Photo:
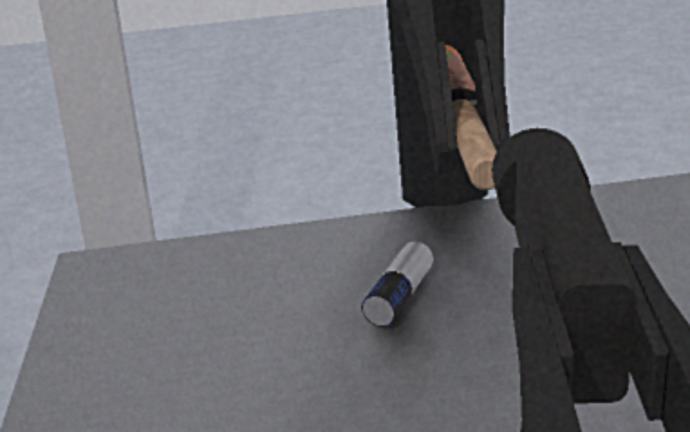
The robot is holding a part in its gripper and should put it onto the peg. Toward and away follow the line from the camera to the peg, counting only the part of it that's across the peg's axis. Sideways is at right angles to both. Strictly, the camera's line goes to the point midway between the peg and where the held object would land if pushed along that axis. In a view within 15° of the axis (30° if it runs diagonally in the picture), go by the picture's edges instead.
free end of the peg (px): (487, 174)
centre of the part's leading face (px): (535, 168)
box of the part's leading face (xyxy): [491, 127, 579, 207]
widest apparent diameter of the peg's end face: 29 px
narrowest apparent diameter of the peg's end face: 27 px
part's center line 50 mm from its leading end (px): (578, 295)
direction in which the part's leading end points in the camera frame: [0.00, -0.37, 0.93]
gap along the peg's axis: 5.0 mm
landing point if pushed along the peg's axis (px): (531, 160)
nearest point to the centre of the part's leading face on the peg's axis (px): (491, 182)
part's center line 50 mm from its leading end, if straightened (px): (593, 267)
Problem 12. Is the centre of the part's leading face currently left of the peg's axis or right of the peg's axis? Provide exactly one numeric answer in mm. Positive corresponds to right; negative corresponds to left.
9.5
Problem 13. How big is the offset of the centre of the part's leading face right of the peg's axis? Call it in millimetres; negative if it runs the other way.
9.5
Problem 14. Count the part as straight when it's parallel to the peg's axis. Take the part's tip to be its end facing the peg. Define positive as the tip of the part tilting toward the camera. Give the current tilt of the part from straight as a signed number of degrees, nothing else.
3.9
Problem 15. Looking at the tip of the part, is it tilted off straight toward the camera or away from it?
Toward
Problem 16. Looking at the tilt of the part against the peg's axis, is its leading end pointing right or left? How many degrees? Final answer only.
right, 4.9 deg
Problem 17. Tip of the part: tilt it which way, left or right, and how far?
4.9° to the left
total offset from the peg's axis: 9.6 mm
